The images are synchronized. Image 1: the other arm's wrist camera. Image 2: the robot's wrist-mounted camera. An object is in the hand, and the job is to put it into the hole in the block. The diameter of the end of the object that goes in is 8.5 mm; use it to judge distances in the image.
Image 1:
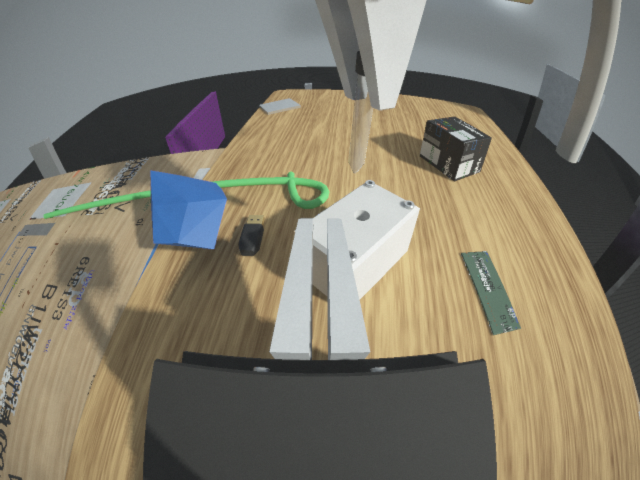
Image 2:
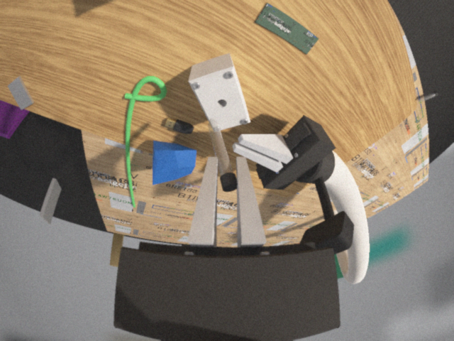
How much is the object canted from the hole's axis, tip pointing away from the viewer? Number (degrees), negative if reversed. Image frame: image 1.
9

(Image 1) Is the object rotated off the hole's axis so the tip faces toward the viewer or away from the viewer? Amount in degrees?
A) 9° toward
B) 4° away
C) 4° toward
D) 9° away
D

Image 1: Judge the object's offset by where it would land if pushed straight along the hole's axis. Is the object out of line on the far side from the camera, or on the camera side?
On the far side from the camera, 8.0 mm.

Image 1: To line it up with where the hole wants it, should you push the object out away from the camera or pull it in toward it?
Pull in

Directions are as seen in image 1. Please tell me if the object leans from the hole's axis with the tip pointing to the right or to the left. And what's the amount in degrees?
Left, 4°

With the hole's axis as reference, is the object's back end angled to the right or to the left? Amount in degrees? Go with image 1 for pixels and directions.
Right, 4°

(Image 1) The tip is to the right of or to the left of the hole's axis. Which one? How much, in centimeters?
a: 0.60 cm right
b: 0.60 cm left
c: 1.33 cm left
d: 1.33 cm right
b

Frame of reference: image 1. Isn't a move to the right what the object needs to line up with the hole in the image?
Yes
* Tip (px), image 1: (354, 172)
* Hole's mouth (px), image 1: (361, 215)
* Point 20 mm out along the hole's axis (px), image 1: (364, 187)
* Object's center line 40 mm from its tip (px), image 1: (363, 107)
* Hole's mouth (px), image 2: (221, 103)
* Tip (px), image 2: (211, 119)
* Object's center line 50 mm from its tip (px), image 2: (224, 167)
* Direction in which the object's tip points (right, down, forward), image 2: [-0.23, -0.82, 0.52]
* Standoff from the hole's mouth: 2.35 cm
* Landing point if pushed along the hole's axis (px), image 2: (211, 104)
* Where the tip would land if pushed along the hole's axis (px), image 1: (352, 205)

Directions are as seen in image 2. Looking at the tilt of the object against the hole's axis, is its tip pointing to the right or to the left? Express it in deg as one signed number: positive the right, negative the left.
-10
